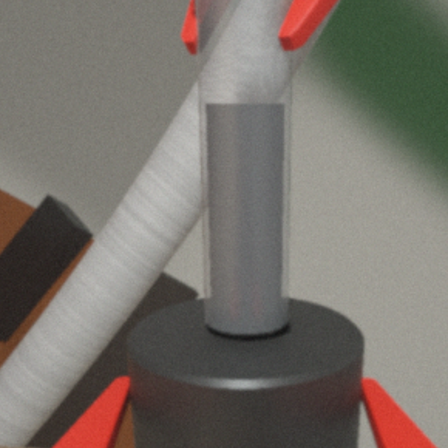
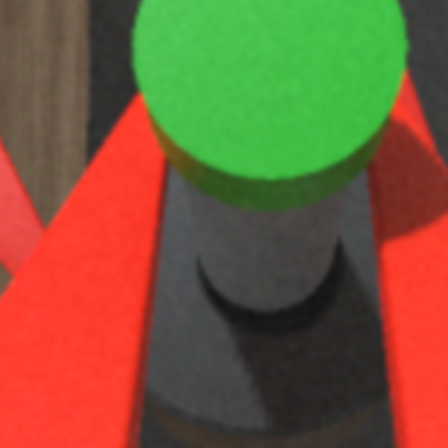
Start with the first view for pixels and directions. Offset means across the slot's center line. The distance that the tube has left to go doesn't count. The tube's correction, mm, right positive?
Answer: 0.7 mm
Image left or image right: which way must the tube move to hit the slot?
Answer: Image right
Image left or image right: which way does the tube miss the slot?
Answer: Image left
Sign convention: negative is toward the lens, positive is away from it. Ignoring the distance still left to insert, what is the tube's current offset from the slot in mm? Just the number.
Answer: -2.9
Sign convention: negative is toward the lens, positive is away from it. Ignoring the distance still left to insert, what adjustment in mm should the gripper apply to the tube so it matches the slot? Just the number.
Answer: 2.9
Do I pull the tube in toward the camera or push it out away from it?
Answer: Push it out away from the camera, 2.9 mm.
